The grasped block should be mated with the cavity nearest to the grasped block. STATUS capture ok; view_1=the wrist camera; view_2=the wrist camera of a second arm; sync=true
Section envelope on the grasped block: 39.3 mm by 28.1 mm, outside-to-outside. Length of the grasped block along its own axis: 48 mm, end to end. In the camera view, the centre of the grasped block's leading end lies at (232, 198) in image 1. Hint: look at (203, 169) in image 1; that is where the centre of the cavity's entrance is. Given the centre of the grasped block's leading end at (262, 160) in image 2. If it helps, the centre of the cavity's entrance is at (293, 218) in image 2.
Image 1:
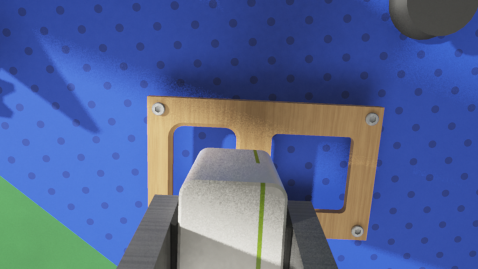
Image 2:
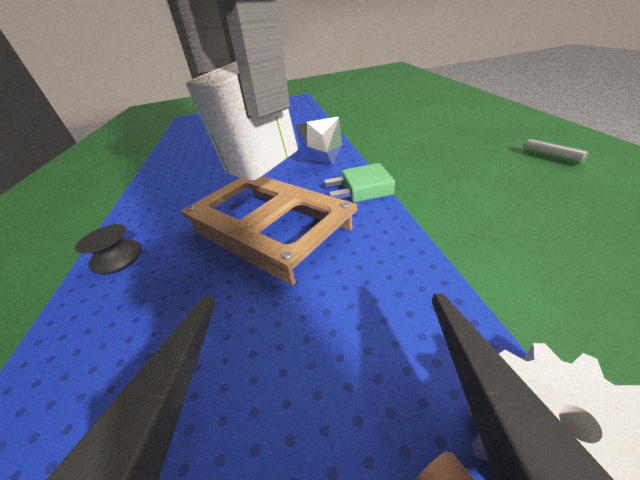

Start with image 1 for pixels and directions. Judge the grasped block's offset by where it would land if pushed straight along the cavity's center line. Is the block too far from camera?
No

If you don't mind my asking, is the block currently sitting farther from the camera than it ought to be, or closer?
closer

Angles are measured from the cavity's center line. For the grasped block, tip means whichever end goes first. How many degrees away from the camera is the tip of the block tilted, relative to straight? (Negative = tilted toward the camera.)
5°
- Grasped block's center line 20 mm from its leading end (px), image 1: (232, 216)
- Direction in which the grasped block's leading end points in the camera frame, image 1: [-0.01, -0.15, 0.99]
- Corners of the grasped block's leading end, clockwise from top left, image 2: (224, 172), (268, 143), (299, 149), (254, 181)
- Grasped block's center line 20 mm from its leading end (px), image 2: (250, 127)
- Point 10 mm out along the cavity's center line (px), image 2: (291, 205)
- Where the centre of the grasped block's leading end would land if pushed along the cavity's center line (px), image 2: (276, 213)
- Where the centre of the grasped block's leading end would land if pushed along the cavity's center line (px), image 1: (234, 167)

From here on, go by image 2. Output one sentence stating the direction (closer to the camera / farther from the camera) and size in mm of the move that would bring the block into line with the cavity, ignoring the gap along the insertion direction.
Move it 10.5 mm closer to the camera.

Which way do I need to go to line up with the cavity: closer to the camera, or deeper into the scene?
Closer to the camera.
